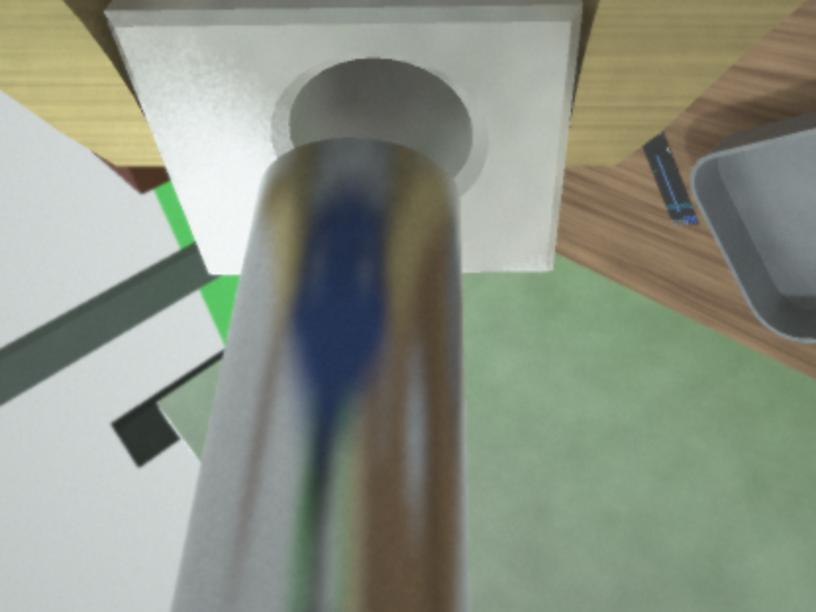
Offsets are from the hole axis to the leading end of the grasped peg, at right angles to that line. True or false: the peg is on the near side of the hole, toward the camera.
True
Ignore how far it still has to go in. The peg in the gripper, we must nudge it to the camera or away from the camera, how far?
Away from the camera, 1 mm.
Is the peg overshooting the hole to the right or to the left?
left
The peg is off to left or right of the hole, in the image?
Left
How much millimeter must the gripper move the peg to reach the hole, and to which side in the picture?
1 mm to the right
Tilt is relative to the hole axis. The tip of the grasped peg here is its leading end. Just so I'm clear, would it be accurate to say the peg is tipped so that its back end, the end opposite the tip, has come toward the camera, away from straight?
No
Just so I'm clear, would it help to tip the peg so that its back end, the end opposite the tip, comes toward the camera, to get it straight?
Yes
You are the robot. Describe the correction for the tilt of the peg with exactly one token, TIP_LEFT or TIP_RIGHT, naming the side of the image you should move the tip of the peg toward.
TIP_RIGHT
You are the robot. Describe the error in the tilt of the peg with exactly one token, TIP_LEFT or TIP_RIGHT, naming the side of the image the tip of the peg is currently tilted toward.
TIP_LEFT
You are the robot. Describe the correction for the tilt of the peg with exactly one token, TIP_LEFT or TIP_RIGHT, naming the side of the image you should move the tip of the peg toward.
TIP_RIGHT
